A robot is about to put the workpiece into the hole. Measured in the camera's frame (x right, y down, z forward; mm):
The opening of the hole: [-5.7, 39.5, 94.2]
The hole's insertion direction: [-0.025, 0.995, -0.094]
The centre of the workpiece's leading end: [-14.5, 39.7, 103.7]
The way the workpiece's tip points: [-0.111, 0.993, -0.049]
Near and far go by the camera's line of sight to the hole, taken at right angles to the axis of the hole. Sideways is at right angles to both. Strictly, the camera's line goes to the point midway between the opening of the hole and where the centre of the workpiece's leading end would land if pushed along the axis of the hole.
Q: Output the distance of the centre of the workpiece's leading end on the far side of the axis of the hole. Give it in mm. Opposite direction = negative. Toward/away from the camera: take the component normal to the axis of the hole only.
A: 10.3
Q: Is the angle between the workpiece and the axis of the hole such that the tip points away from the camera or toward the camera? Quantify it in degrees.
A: away, 3°
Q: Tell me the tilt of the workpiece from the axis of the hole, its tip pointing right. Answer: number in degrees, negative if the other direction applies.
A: -5
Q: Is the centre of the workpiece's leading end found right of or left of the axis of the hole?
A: left
